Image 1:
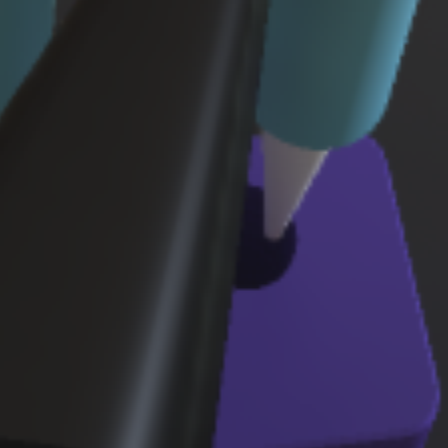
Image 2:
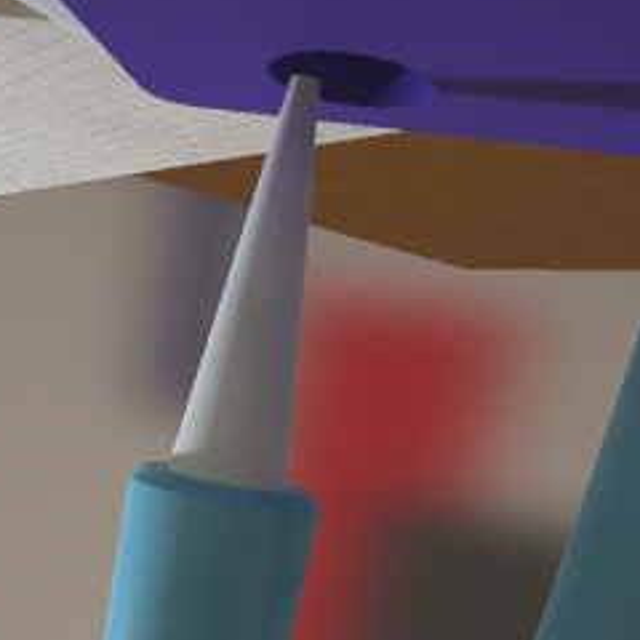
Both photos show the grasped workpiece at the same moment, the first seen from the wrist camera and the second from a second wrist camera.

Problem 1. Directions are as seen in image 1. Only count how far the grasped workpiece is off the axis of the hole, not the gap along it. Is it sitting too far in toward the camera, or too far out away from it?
Too far out away from it
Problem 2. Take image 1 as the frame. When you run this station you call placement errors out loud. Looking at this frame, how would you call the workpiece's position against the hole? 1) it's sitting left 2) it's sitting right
2
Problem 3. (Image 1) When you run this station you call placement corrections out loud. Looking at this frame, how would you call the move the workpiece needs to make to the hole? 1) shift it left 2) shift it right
1
